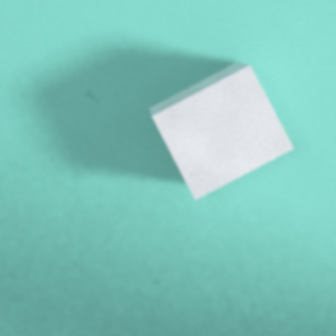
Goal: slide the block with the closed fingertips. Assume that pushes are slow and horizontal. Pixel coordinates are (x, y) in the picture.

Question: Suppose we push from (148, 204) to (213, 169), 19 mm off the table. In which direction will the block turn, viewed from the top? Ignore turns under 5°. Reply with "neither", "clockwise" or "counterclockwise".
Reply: counterclockwise
